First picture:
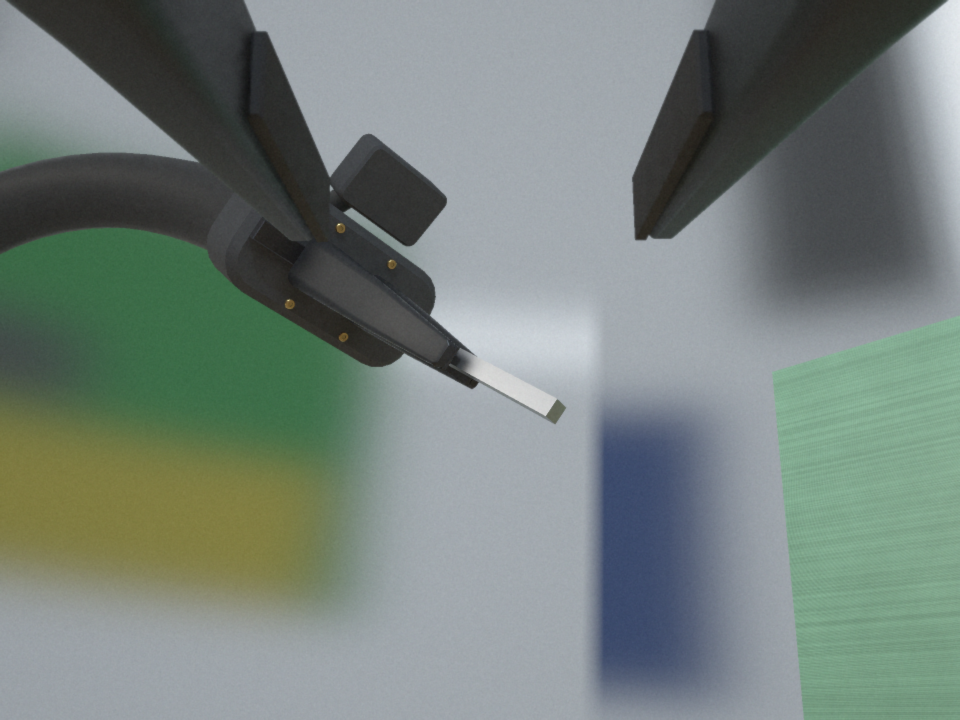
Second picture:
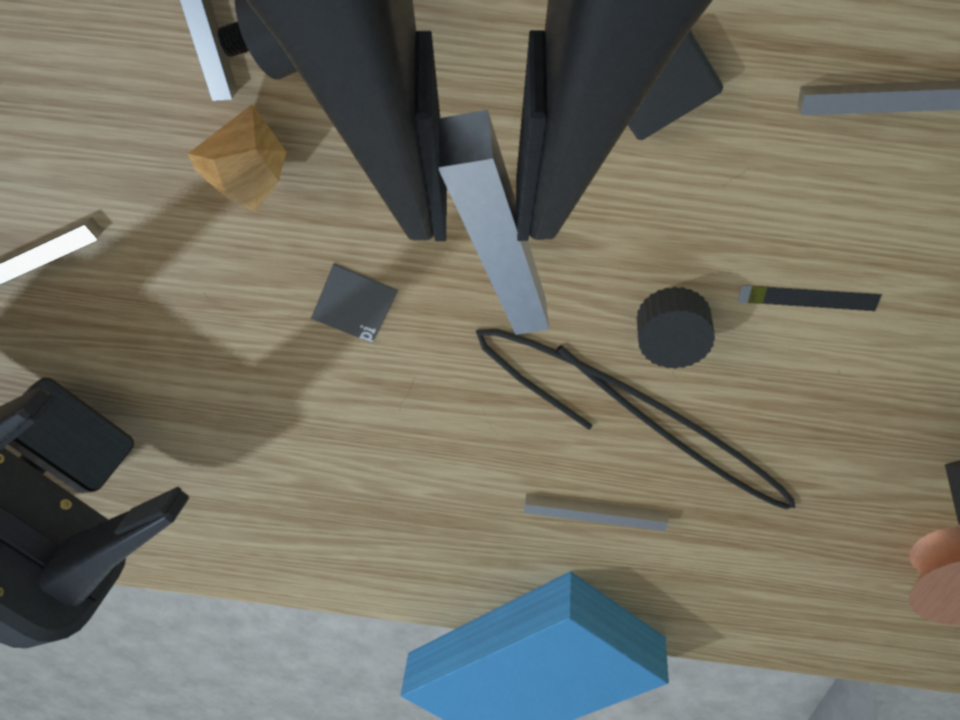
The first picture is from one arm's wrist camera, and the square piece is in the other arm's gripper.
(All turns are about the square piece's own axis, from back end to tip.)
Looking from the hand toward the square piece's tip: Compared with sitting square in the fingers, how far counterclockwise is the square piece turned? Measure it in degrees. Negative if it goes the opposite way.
5
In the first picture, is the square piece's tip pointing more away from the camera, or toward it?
Toward
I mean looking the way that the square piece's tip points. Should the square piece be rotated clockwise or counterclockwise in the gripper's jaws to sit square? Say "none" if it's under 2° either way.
Clockwise
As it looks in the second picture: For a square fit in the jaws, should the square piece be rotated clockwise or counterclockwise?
Clockwise
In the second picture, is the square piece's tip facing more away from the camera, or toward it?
Away
